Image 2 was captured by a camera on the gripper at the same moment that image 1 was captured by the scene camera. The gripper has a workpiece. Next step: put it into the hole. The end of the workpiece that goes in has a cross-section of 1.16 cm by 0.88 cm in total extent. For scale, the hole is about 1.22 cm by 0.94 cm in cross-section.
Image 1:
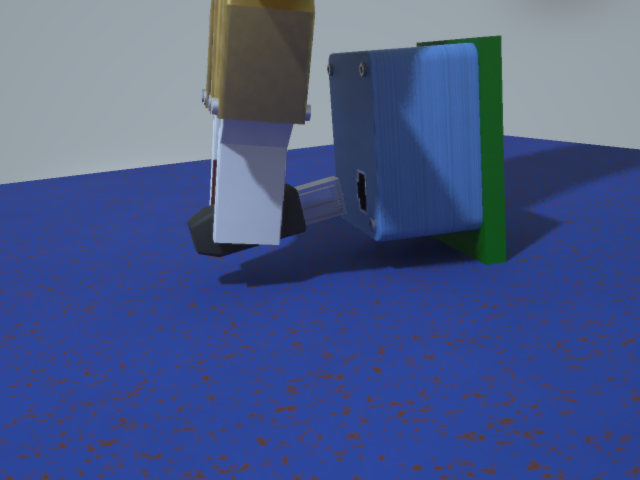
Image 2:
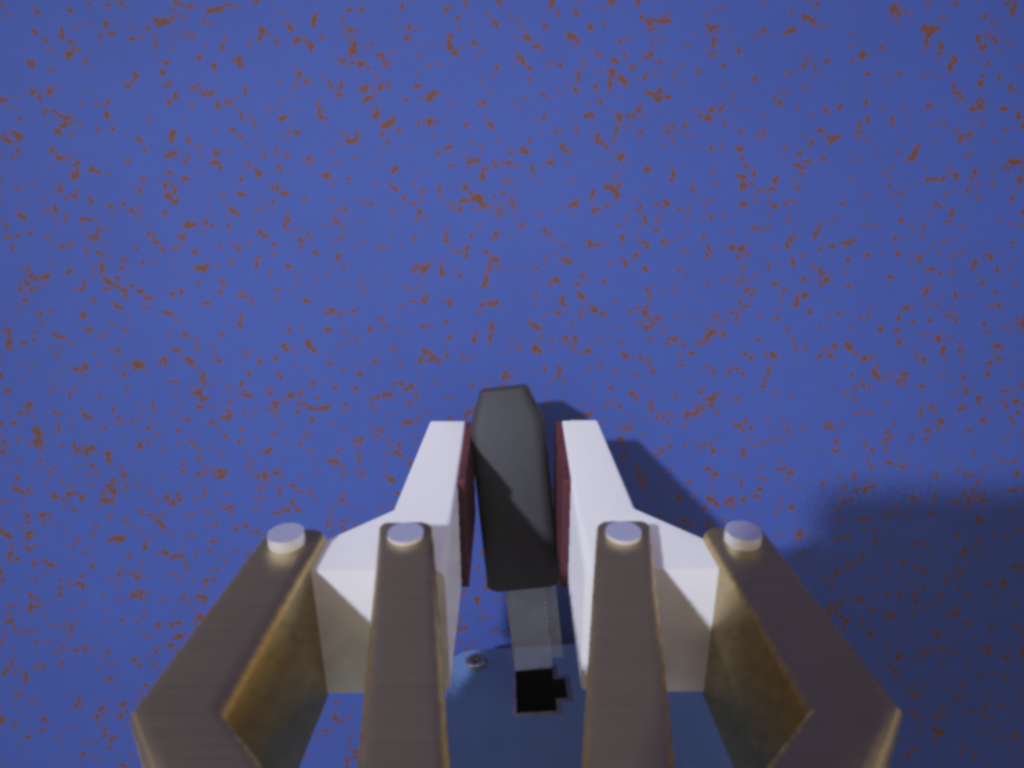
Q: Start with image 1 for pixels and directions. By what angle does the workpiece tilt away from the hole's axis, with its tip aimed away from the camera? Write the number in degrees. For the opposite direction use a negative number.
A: 1

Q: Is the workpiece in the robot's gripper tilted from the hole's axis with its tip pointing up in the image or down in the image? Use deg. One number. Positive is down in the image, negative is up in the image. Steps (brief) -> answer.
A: Tip at (340, 194)
30 mm back along its center line: (252, 220)
If it were straight, that would be at (249, 204)
The difference has a component of 15.6 px down in the image
At about 3.17 px/mm, that's 15.6 / 3.17 = 4.9 mm
Its back end leans asin(4.9 / 30) = 9° that way, so its tip points up in the image
Final answer: -9
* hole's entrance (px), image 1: (362, 191)
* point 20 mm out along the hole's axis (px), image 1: (302, 198)
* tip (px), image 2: (533, 655)
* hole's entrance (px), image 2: (535, 689)
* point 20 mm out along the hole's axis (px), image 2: (529, 592)
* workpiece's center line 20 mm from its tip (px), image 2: (521, 549)
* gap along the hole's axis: 7.4 mm
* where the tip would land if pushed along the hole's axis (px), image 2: (535, 690)
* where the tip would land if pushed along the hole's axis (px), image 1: (362, 191)
